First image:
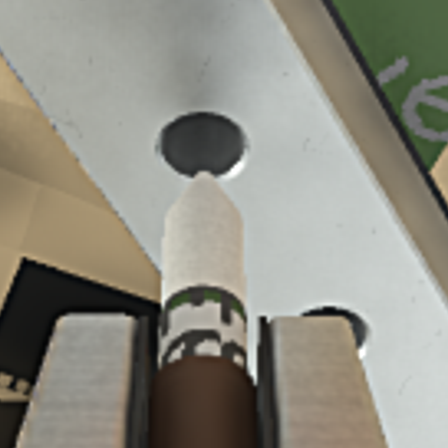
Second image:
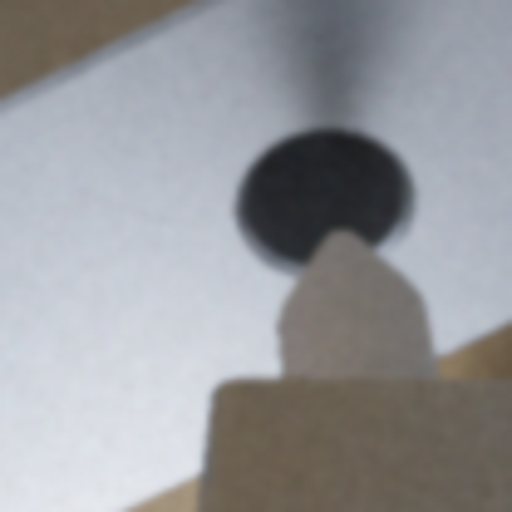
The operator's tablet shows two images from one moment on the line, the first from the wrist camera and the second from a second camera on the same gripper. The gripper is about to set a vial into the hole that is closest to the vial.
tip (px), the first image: (203, 178)
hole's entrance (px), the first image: (202, 149)
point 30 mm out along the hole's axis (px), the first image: (200, 348)
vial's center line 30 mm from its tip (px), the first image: (203, 388)
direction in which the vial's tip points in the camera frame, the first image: [0.00, -0.51, 0.86]
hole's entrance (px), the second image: (325, 205)
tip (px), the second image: (341, 245)
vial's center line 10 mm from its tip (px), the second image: (356, 352)
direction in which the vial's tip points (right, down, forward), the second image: [-0.10, -0.41, 0.91]
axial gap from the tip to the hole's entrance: 0.4 cm
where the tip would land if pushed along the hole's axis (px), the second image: (335, 201)
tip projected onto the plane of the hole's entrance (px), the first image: (204, 153)
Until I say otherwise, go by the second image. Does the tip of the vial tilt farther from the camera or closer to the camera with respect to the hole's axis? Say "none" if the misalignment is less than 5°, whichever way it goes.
none
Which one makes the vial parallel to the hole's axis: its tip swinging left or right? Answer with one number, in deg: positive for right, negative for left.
0
